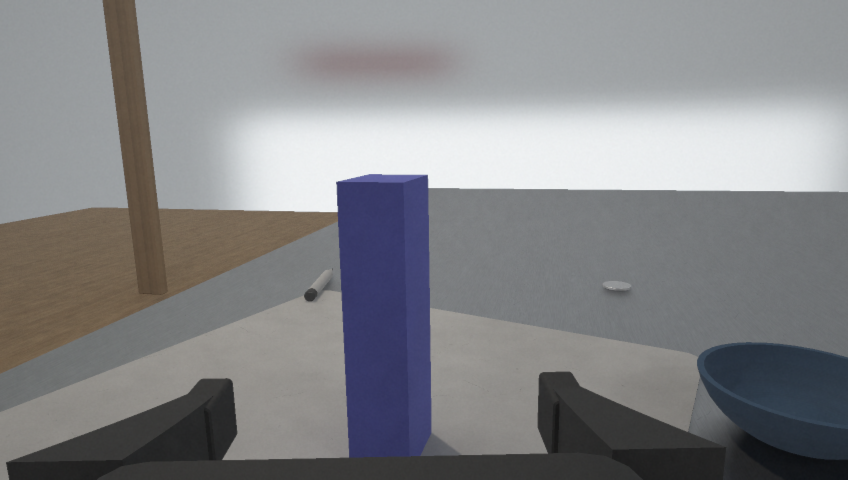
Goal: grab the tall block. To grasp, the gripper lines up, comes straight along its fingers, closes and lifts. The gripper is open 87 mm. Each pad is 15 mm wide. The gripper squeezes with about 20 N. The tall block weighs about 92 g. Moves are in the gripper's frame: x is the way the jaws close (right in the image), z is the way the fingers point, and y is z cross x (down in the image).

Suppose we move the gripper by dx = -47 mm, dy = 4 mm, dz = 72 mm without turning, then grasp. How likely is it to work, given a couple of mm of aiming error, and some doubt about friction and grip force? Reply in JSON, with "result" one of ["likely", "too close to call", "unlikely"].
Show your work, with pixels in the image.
Open fingertips: (178, 331) and (387, 327)
Their height above the table: 55 mm
Way in: a finger hits the tall block at (406, 324).
Answer: {"result": "unlikely"}
